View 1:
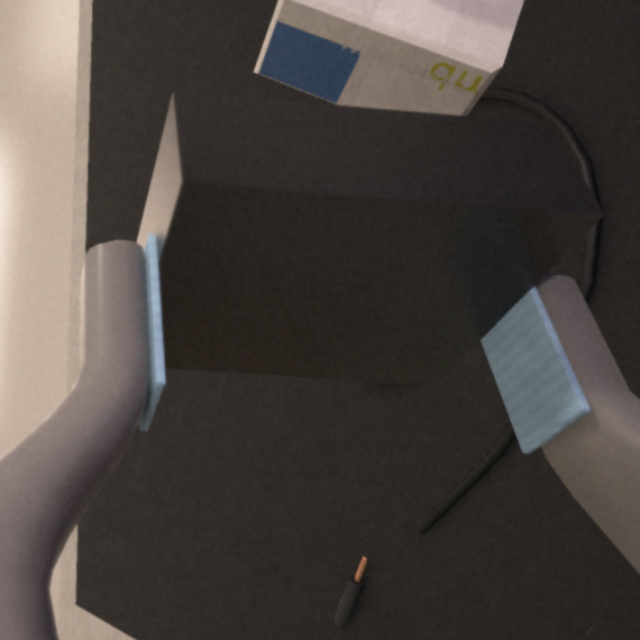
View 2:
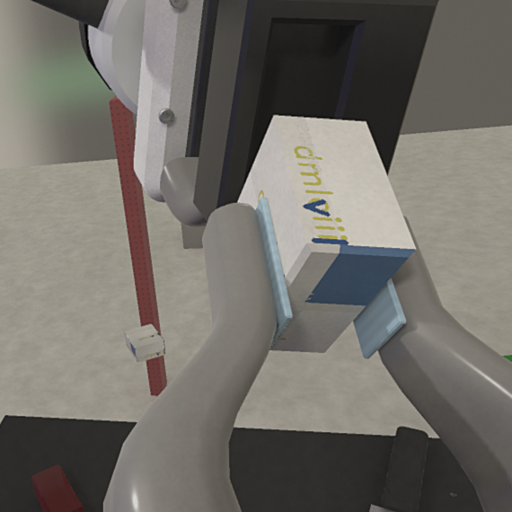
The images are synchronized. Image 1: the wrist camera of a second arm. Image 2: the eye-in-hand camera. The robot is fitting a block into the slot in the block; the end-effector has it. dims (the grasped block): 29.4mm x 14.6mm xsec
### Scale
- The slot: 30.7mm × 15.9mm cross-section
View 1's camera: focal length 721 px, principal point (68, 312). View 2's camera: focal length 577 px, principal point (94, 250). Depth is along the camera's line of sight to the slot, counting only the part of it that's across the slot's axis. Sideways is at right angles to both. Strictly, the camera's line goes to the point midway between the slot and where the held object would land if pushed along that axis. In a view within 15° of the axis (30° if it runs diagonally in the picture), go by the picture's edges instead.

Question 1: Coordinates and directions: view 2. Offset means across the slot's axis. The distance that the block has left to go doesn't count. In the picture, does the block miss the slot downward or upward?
It misses downward in the picture.
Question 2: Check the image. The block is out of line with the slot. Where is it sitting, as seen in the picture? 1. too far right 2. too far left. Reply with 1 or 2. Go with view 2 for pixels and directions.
2
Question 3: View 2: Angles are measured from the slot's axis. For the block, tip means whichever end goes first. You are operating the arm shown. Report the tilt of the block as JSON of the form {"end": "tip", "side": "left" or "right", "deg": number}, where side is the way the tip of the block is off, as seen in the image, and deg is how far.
{"end": "tip", "side": "right", "deg": 8}
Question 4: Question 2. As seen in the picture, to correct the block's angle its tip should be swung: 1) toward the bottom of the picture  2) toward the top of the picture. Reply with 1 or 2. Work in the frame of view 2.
1
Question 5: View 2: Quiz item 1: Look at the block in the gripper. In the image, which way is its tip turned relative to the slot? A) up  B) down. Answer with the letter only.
A
